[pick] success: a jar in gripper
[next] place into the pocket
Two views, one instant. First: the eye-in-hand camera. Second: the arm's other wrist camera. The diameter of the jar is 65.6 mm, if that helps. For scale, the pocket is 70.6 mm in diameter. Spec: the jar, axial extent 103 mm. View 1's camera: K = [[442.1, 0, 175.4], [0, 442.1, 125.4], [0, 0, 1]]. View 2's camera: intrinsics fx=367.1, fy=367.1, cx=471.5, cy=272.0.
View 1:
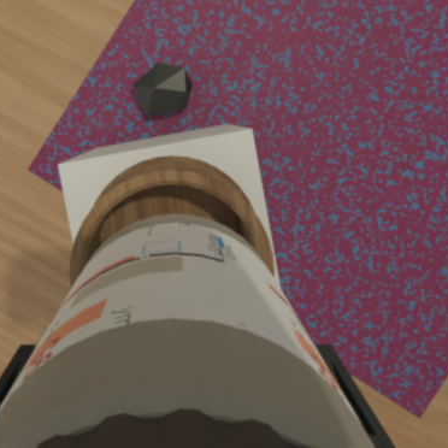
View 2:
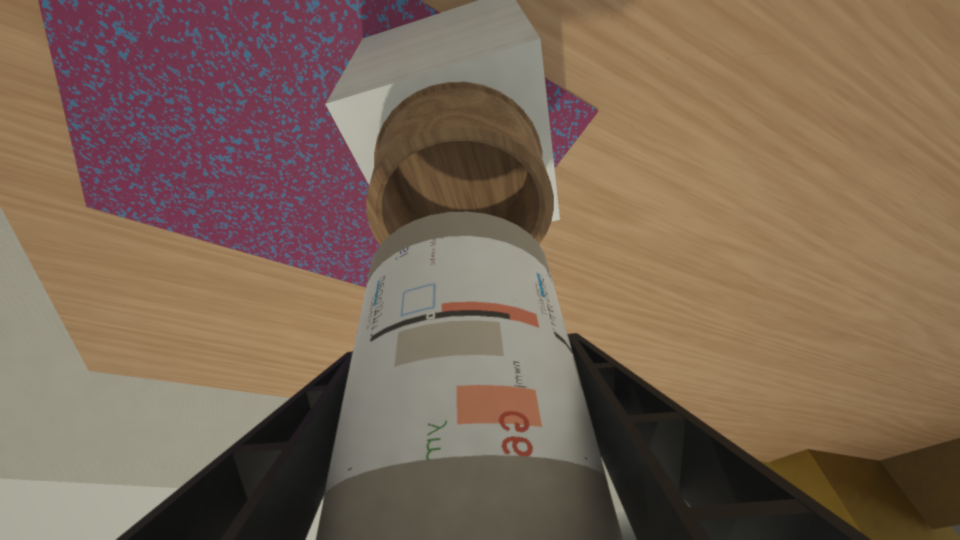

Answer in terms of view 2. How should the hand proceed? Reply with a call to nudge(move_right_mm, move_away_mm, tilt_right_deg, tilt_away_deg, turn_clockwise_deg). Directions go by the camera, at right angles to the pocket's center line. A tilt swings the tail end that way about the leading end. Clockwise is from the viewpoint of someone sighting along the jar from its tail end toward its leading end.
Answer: nudge(1.6, 0.0, 0, 0, 0)
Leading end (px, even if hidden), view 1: (176, 314)
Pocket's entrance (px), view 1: (171, 272)
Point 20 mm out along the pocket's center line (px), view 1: (171, 292)
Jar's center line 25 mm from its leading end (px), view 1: (176, 358)
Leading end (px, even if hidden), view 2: (459, 279)
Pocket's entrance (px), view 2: (461, 217)
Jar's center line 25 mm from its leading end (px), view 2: (461, 335)
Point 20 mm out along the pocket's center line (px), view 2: (462, 248)
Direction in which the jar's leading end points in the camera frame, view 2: [-0.05, -0.72, 0.69]
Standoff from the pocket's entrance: 37.4 mm
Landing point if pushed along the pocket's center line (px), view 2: (457, 218)
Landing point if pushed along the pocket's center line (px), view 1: (176, 272)
